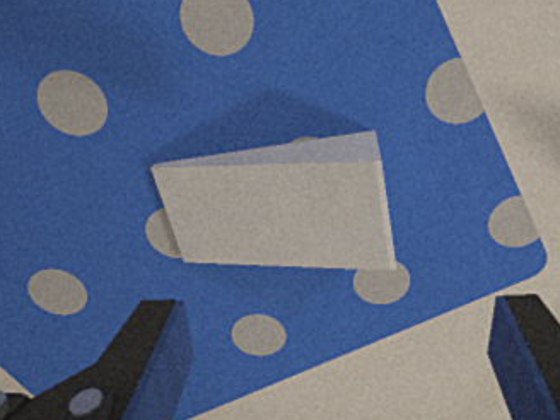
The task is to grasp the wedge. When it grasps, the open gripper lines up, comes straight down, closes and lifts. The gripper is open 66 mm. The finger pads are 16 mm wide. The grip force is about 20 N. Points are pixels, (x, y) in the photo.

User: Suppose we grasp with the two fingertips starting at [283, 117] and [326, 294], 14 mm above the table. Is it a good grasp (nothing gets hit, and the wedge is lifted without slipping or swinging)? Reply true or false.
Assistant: true
